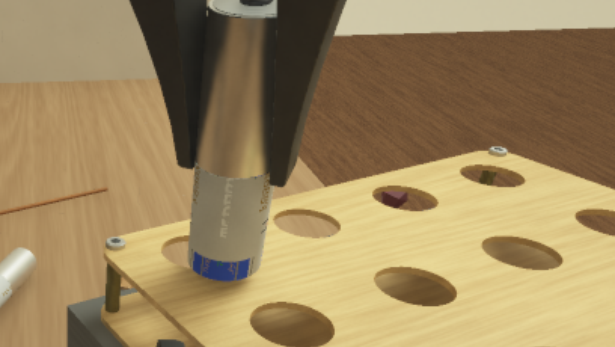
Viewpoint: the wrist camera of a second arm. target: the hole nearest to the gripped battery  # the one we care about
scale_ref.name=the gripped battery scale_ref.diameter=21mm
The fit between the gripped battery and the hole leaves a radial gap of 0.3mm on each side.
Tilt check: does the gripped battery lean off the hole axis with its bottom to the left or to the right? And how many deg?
Right, 2°
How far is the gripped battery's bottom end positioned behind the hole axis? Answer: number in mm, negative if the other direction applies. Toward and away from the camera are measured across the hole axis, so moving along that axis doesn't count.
-11
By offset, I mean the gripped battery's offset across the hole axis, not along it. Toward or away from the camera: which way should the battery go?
Away from the camera
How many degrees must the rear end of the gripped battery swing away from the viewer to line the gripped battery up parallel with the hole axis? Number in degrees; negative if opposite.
6
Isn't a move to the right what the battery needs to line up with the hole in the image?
No
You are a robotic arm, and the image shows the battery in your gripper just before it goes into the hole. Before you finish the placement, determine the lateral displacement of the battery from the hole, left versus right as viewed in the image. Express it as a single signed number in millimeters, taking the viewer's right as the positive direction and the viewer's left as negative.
+9 mm
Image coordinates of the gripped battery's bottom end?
(223, 260)
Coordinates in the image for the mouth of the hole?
(195, 251)
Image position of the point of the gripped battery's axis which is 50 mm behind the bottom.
(244, 91)
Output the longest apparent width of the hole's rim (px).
70 px
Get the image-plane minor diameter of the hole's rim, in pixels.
33 px
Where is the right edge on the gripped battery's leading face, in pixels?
(260, 263)
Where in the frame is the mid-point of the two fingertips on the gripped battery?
(235, 168)
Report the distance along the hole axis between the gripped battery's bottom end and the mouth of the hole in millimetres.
4 mm
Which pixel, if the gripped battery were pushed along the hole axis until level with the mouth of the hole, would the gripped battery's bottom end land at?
(221, 272)
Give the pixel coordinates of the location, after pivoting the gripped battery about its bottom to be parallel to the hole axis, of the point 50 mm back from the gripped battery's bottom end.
(253, 83)
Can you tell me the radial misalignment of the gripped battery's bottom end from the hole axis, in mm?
14 mm
